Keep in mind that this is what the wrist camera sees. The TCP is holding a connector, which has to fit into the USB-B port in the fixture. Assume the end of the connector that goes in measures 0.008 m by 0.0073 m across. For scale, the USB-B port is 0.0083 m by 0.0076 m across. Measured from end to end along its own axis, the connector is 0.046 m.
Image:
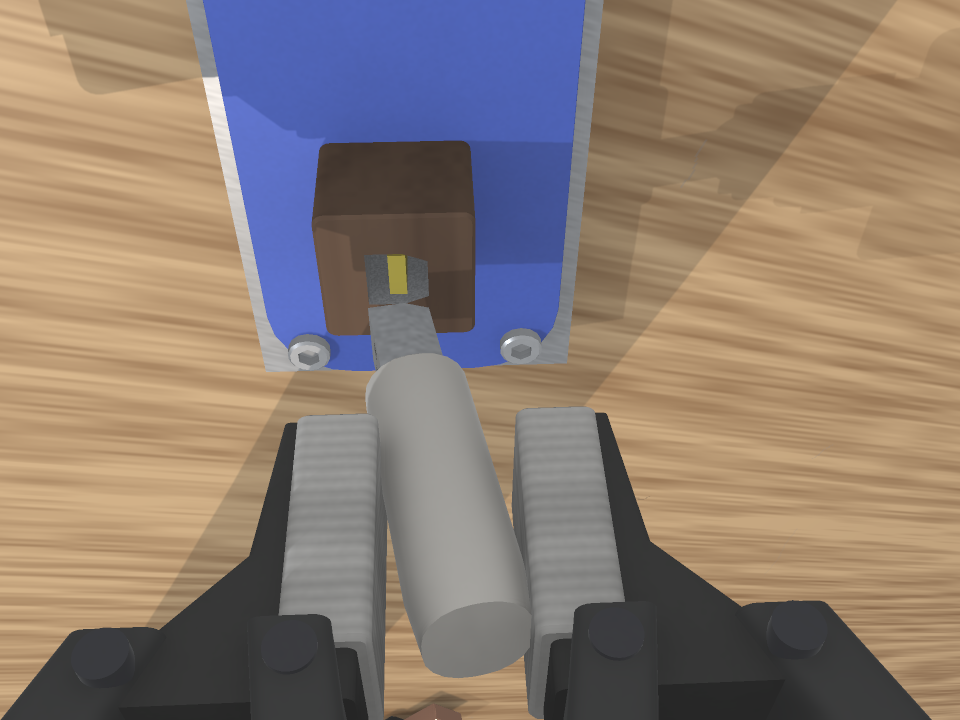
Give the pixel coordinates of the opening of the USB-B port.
(397, 279)
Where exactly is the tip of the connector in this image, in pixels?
(400, 328)
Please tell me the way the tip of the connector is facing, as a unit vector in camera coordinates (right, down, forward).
[-0.21, -0.63, 0.75]
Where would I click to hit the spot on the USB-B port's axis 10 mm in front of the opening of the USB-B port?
(396, 337)
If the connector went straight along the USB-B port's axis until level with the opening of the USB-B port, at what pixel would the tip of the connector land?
(400, 295)
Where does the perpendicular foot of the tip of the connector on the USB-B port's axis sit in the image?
(397, 313)
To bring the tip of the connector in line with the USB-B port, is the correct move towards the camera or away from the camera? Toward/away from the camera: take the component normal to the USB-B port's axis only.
Towards
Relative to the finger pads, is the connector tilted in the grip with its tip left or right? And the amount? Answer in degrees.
Left, 9°
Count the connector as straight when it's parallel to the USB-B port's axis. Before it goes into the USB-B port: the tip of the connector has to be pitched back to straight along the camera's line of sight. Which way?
Toward the lens
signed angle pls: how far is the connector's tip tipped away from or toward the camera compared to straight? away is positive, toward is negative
+8°
